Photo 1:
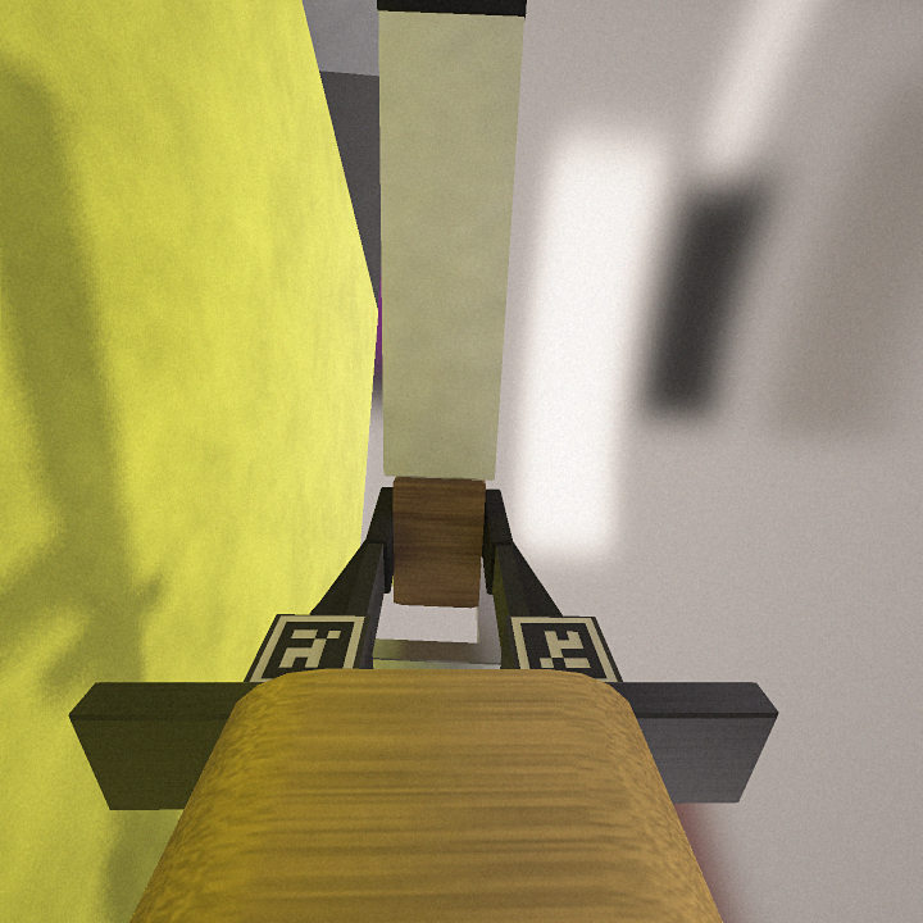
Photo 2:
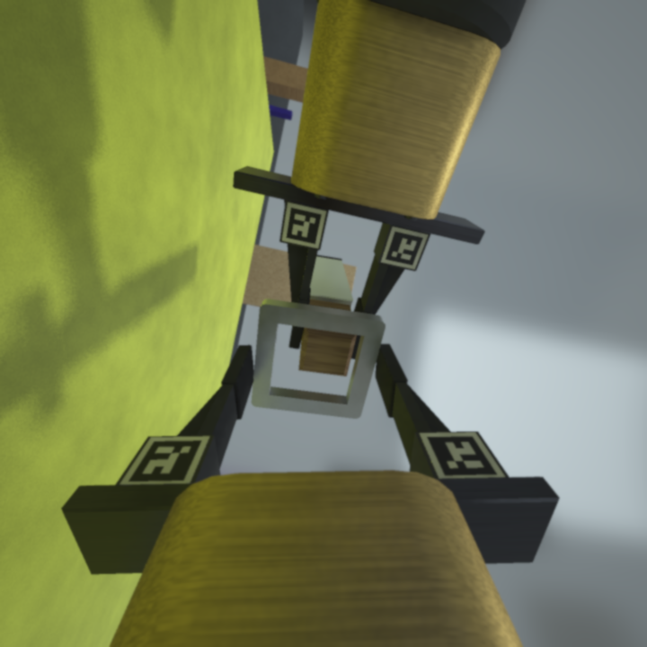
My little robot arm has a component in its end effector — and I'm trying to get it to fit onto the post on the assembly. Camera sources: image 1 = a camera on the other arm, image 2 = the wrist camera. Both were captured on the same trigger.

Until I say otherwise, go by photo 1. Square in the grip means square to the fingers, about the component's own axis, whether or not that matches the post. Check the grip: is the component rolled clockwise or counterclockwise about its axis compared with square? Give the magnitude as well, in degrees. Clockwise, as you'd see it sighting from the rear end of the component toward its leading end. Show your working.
Across its leading end, its midline runs from (337, 598) to (502, 605)
Square in the fingers, that would run from (342, 590) to (502, 613)
So it's rolled about 9° clockwise
=> 9° clockwise

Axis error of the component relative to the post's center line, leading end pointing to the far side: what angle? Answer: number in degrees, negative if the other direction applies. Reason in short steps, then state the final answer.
Leading end at (419, 601)
10 mm back along its center line: (419, 629)
If it were straight, that would be at (419, 629)
The difference has a component of 0.1 px to the near side
At about 2.13 px/mm, that's 0.1 / 2.13 = 0.0 mm
Its rear end leans asin(0.0 / 10) = 0° that way
=> 0

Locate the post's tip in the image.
(438, 587)

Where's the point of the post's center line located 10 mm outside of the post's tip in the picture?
(437, 616)

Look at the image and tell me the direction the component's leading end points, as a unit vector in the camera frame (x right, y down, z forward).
[0.04, -0.96, -0.29]

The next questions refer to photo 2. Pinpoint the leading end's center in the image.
(314, 359)

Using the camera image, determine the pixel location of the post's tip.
(327, 354)

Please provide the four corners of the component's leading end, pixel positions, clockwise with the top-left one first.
(262, 297), (384, 315), (358, 410), (253, 397)

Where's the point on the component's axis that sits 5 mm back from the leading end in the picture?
(314, 365)

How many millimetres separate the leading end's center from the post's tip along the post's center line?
5.1 mm

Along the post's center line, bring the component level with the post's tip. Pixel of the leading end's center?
(314, 353)

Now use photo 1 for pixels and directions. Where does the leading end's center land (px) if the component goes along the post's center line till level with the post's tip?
(420, 586)
